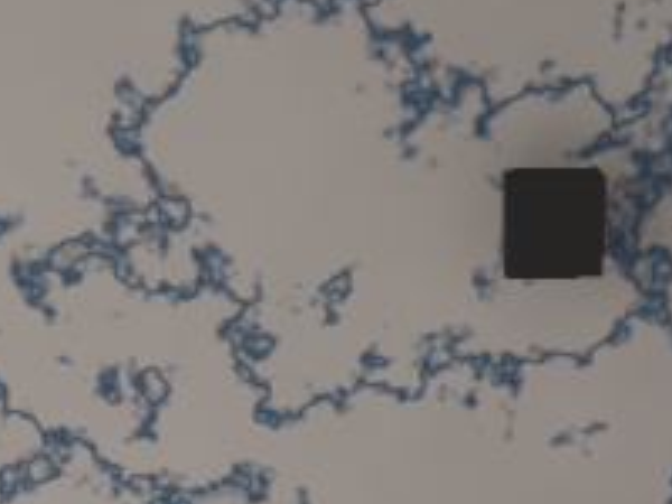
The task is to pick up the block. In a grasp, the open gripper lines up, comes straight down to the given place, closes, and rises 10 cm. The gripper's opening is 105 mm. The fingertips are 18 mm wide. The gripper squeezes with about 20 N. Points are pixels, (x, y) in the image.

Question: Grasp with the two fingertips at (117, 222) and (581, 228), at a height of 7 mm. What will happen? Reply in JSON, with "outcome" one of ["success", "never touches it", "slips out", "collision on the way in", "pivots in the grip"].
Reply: {"outcome": "collision on the way in"}
